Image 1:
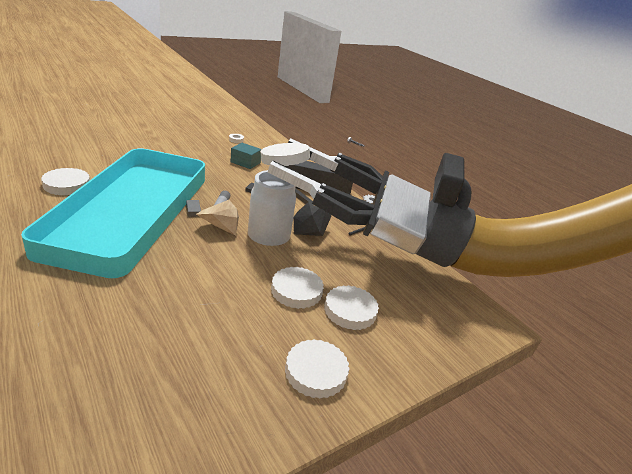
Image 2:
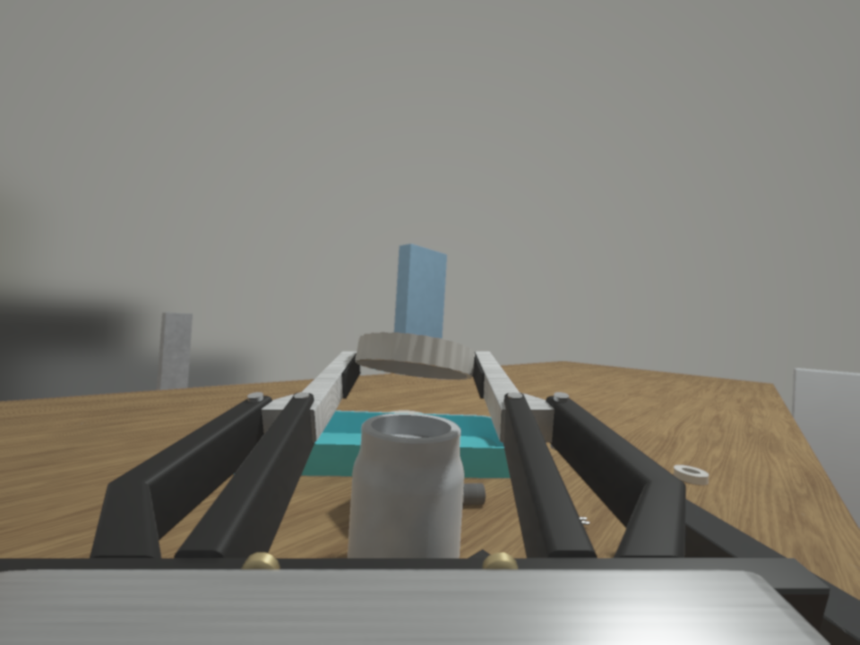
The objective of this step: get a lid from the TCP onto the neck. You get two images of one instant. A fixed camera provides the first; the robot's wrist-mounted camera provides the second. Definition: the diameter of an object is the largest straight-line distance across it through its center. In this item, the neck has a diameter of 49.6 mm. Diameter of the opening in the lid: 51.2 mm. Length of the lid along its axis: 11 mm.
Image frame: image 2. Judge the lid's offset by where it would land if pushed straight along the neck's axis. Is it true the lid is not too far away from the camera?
Yes
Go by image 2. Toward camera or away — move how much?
9.5 mm away from the camera.
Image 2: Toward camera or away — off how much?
9.5 mm toward the camera.
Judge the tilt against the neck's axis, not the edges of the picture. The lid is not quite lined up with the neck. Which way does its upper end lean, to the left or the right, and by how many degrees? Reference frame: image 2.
To the right, 4°
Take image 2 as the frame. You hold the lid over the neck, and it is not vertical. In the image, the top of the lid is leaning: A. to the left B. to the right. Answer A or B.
B
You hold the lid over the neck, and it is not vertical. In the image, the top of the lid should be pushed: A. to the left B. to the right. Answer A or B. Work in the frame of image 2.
A
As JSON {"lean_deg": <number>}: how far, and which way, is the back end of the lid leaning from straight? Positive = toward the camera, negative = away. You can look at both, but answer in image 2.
{"lean_deg": -14}
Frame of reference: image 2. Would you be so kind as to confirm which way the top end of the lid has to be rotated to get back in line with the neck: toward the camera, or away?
Toward
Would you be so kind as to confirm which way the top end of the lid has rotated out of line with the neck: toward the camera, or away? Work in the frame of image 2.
Away
